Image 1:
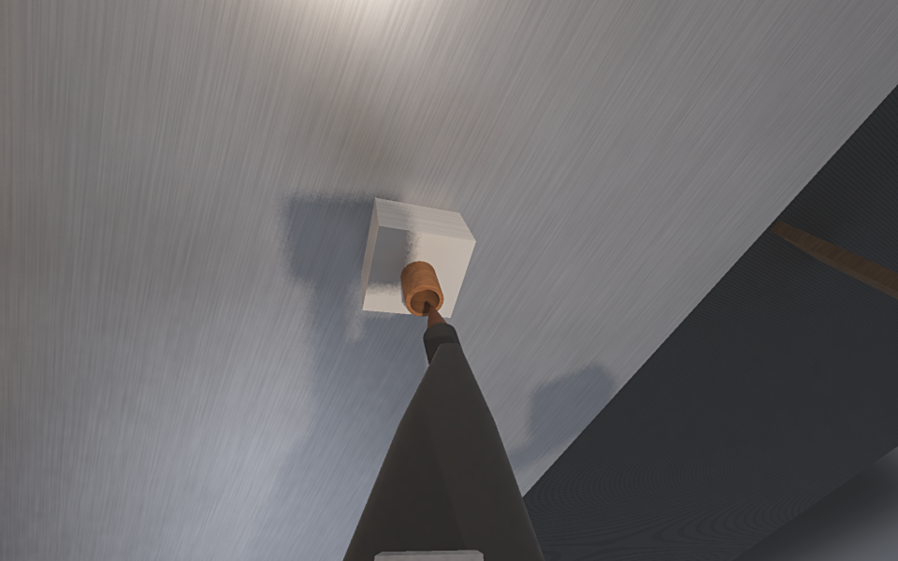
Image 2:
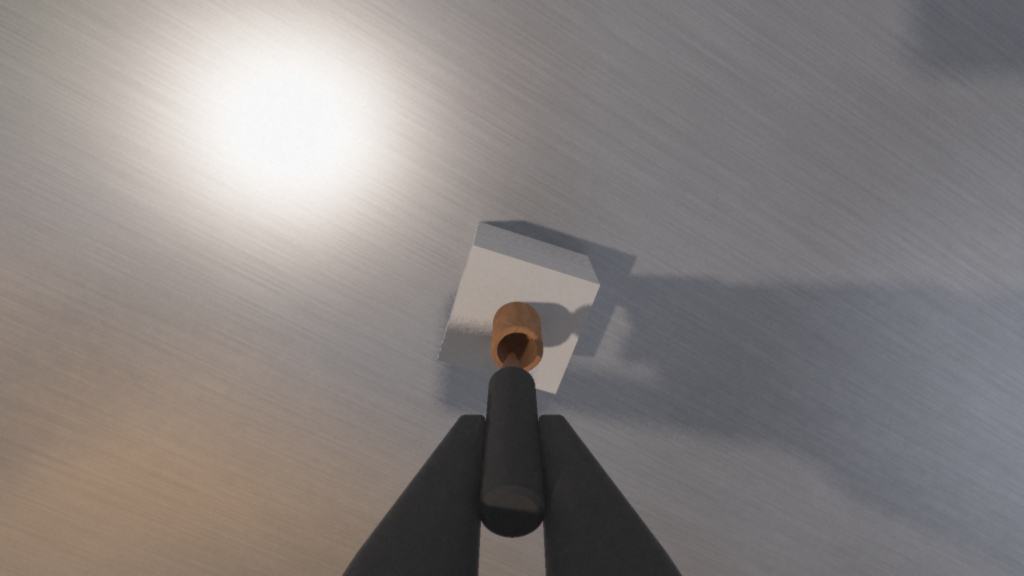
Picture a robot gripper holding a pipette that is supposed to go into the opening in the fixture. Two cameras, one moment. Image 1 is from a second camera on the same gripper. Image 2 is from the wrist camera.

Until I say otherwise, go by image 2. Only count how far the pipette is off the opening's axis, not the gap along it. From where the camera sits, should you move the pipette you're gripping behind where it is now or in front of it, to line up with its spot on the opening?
Behind

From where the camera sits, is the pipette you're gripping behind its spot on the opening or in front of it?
In front

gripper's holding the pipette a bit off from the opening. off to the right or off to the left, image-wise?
to the left

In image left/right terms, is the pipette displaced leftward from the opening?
Yes

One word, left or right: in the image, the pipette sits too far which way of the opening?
left
